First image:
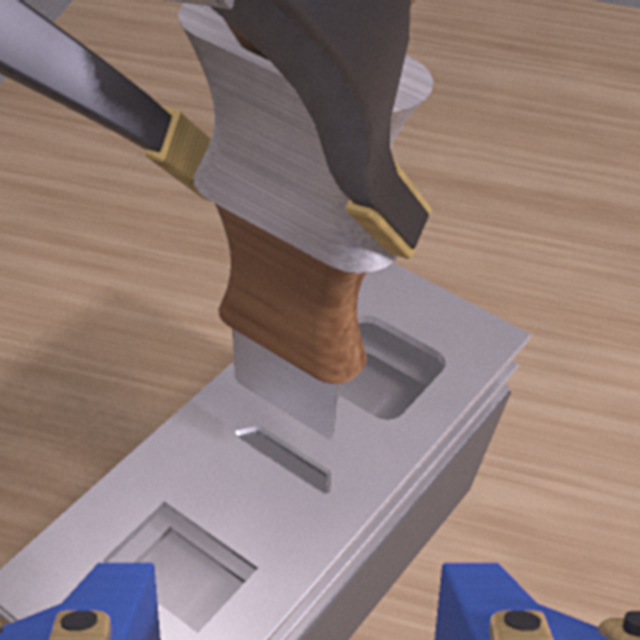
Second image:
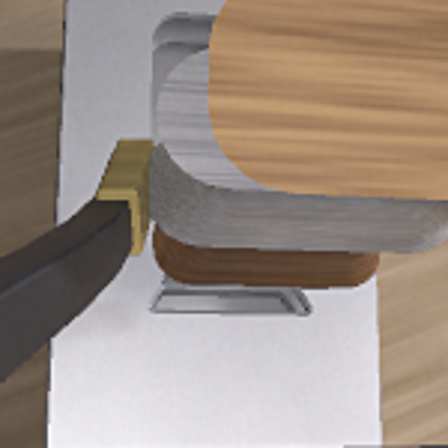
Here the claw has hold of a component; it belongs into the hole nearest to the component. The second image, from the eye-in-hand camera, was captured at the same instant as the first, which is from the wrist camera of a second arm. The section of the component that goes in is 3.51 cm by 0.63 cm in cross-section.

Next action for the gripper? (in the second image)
It's lined up and straight, so guide it straight in.
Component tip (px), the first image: (288, 404)
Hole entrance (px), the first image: (286, 456)
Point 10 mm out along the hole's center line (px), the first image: (287, 435)
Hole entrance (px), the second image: (231, 295)
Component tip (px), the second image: (247, 273)
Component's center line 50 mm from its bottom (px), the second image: (293, 208)
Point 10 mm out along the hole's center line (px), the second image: (237, 287)
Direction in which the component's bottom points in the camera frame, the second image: [-0.22, 0.26, 0.94]
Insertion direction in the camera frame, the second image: [-0.22, 0.26, 0.94]
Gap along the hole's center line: 24.0 mm
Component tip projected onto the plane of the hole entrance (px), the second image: (231, 295)
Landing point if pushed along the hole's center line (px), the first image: (286, 456)
